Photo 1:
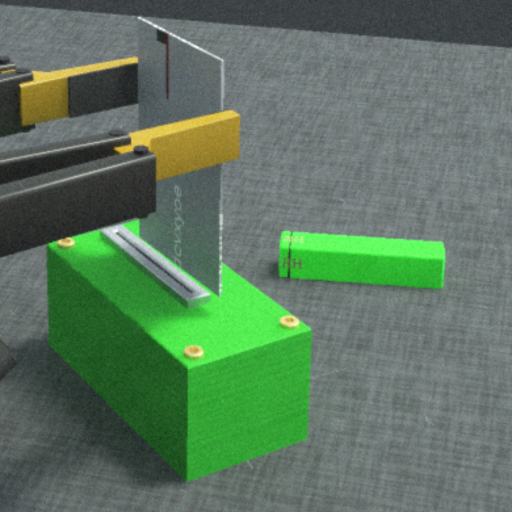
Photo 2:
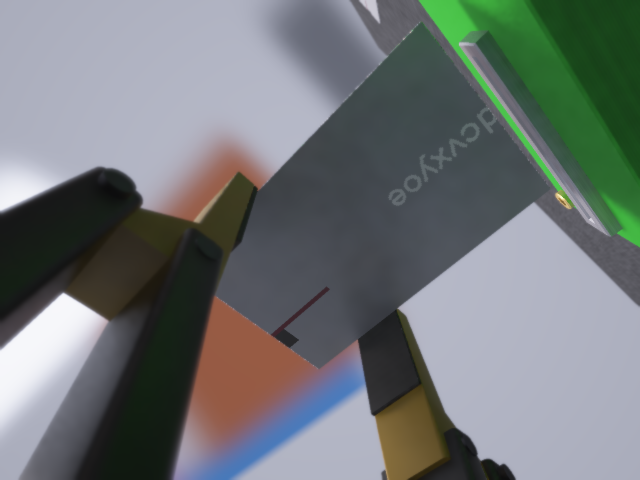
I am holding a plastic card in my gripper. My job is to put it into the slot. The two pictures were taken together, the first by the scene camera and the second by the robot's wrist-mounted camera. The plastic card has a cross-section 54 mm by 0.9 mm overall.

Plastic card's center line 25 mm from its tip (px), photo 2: (410, 185)
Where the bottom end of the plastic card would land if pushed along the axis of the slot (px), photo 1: (178, 274)
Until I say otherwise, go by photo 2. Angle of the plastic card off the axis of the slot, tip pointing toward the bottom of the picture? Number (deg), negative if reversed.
-1
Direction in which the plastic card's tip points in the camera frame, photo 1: [0.02, 0.95, 0.33]
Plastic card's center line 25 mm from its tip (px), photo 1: (178, 202)
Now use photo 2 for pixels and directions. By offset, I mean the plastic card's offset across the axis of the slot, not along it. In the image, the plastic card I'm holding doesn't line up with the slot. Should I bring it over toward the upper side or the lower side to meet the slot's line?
lower
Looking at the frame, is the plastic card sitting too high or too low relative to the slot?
Too high
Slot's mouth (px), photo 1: (152, 259)
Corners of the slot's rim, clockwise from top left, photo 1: (115, 232), (118, 231), (192, 289), (189, 290)
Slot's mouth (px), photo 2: (539, 147)
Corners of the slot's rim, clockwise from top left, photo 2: (477, 62), (479, 62), (590, 218), (587, 216)
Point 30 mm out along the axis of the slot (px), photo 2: (439, 227)
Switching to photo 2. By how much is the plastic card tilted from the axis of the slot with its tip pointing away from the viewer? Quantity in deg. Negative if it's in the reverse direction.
-1
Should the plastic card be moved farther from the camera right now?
Yes
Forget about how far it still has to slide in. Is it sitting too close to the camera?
Yes
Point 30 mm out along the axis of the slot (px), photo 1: (152, 184)
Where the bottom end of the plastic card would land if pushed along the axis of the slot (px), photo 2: (503, 103)
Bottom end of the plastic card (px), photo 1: (178, 266)
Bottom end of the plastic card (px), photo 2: (492, 112)
